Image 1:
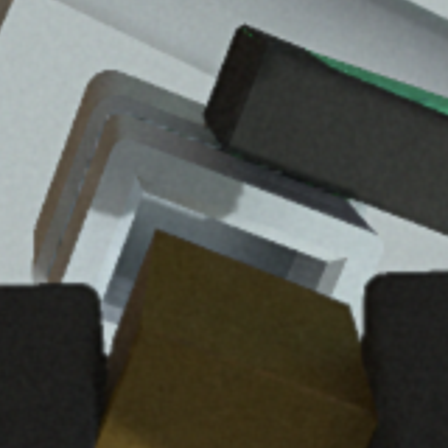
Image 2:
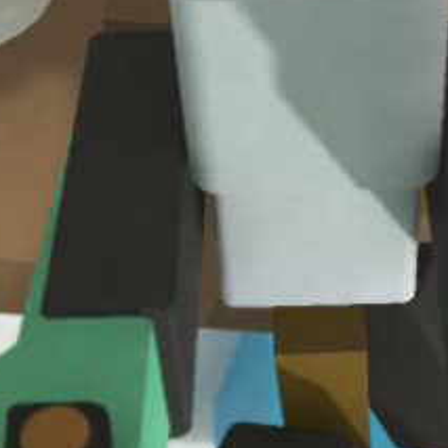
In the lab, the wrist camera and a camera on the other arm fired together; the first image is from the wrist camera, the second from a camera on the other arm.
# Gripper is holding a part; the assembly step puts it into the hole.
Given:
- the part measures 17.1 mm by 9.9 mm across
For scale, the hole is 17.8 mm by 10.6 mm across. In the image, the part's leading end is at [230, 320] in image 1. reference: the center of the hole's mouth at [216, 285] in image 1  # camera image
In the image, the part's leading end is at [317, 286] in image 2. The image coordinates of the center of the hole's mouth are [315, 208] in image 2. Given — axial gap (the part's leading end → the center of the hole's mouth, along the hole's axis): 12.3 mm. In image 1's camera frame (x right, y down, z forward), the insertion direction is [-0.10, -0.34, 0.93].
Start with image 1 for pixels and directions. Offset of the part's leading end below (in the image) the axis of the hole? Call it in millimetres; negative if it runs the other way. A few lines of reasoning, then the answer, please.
Leading end at [230, 320], hole at [216, 285]
Gap along the axis ≈ 12.3 mm
Pushed straight in, it lands at [216, 285]
Its miss has a component of 0.0 px up in the image
Scale that way ≈ 10.96 px/mm
Offset = 0.0 / 10.96 = 0.0 mm
Final answer: 0.0
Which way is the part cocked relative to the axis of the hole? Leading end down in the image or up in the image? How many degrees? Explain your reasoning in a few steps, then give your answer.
Leading end at [230, 320]
20 mm back along its center line: [233, 393]
If it were straight, that would be at [259, 392]
The difference has a component of 0.8 px down in the image
At about 13.4 px/mm, that's 0.8 / 13.4 = 0.1 mm
Its back end leans asin(0.1 / 20) = 0° that way
Final answer: 0°
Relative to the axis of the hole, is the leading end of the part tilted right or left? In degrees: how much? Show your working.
Leading end at [230, 320]
20 mm back along its center line: [233, 393]
If it were straight, that would be at [259, 392]
The difference has a component of 26.0 px left
At about 13.94 px/mm, that's 26.0 / 13.94 = 1.9 mm
Its back end leans asin(1.9 / 20) = 5° that way, so its leading end points right
Final answer: right, 5°
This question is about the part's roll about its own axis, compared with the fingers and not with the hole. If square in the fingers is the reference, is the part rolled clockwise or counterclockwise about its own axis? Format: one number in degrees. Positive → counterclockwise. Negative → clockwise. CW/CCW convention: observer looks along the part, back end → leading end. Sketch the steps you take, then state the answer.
Across its leading end, its midline runs from [134, 282] to [326, 357]
Square in the fingers, that would run from [127, 323] to [334, 317]
So it's rolled about 24° clockwise
Final answer: -24
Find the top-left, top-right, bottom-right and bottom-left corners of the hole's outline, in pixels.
[144, 194], [330, 265], [284, 371], [101, 305]
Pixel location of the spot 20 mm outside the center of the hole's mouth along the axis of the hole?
[240, 345]
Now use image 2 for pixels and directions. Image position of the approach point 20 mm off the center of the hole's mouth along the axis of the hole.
[318, 329]
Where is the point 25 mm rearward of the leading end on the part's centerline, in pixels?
[328, 402]
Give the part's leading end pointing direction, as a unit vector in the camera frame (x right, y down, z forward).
[-0.07, -0.65, -0.76]
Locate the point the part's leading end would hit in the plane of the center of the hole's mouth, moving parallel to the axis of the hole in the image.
[315, 208]
